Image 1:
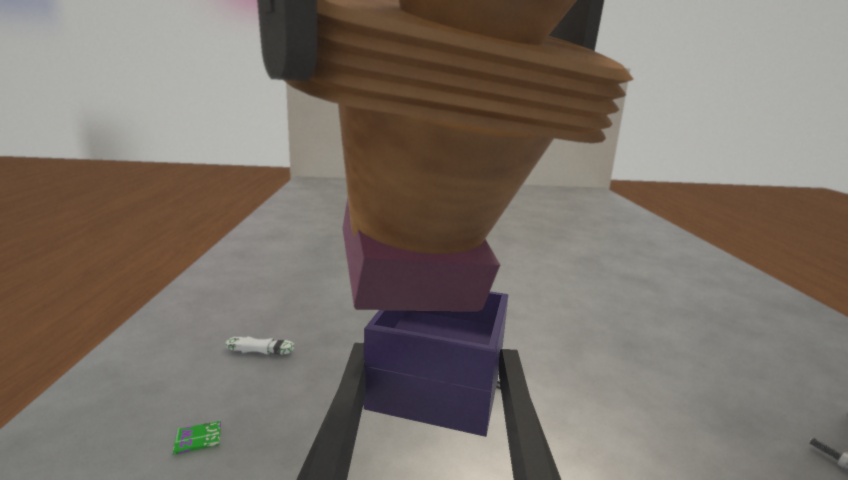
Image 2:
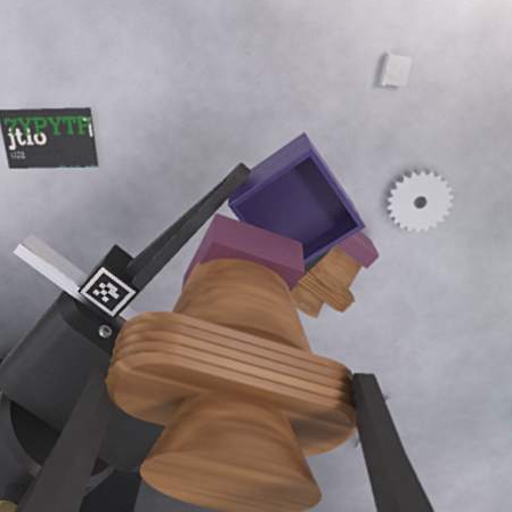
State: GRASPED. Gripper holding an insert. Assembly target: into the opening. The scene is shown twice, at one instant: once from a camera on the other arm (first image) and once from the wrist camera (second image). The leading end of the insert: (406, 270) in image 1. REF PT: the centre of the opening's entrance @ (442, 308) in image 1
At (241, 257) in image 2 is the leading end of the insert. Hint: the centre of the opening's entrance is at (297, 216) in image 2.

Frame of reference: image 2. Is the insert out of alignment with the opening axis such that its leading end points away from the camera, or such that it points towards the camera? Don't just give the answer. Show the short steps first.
If it were straight, the insert would be seen about 25° from end-on
It's seen about 43° from end-on
Its tail end leans 43 - 25 = 18° away from the camera, so its leading end points towards the camera
=> Towards
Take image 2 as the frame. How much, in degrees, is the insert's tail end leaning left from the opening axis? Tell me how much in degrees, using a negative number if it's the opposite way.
2
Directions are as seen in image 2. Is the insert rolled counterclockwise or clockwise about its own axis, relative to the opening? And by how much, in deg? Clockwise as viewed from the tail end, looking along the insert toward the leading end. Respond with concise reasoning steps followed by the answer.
Across its leading end, its midline runs from (201, 244) to (279, 270)
Matched to the opening, that would run from (214, 230) to (265, 281)
So it's rolled about 30° counterclockwise
=> 30° counterclockwise
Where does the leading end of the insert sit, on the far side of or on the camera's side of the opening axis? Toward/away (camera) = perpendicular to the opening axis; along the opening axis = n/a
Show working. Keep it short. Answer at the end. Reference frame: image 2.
Image 2: leading end at (241, 257), opening at (297, 216)
Image 1: leading end at (406, 270), opening at (442, 308)
Let g be the gap along the axis, d the offset away from image 2's camera, and s the offset to the right in image 2
s ≈ -18.0 mm
In image 2 it looks 8.1 mm out along the axis: 0.36 g + 0.92 d + 0.14 s = 8.1
In image 1 it looks 7.6 mm out along the axis: 0.89 g - 0.3 d + 0.34 s = 7.6
Solving: g = 17.1 mm, d = 4.9 mm
=> Far side
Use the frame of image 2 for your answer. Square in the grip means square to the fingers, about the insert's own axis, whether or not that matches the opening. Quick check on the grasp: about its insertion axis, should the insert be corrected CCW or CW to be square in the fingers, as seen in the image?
CCW
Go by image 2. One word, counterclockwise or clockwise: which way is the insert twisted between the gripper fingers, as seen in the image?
clockwise
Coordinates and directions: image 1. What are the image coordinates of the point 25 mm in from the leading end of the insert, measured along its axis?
(434, 167)
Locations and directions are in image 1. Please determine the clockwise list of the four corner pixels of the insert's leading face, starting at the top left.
(344, 234), (445, 241), (476, 311), (355, 309)
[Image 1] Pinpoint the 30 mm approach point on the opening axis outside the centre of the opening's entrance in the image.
(450, 197)
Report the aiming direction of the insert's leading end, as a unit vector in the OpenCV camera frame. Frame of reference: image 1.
[-0.23, 0.82, 0.52]
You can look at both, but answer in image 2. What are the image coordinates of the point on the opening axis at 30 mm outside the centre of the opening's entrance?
(306, 256)
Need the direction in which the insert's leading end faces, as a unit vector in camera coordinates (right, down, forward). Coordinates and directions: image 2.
[0.04, -0.65, 0.76]
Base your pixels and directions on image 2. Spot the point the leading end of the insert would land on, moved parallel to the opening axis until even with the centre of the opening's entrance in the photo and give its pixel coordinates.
(242, 235)
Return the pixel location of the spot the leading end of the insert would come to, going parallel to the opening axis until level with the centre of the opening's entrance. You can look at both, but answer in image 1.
(404, 339)
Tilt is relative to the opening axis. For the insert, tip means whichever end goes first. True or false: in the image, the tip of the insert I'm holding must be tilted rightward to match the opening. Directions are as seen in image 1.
True
